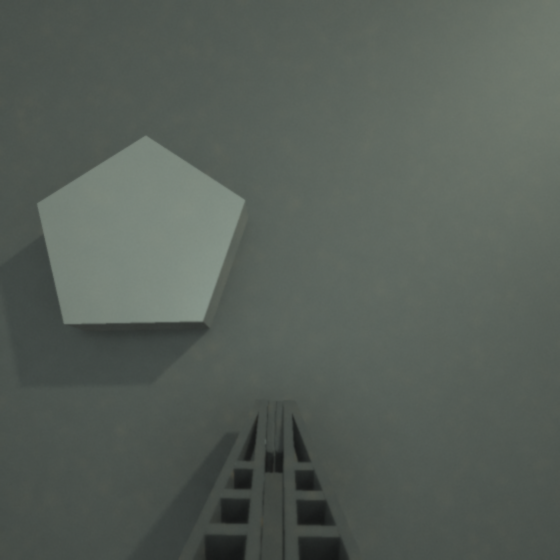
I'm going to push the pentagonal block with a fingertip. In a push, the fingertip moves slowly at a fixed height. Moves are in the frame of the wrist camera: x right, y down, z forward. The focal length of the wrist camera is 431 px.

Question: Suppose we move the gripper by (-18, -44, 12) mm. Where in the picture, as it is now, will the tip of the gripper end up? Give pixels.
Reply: (216, 252)

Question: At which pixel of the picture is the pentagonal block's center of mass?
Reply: (146, 241)

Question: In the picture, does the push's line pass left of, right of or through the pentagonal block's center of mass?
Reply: Right of it

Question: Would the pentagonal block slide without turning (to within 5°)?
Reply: No.

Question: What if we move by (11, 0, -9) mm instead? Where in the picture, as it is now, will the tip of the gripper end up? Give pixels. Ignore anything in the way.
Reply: (316, 421)

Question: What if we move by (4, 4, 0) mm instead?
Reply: (289, 423)

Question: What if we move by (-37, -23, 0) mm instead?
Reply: (139, 326)
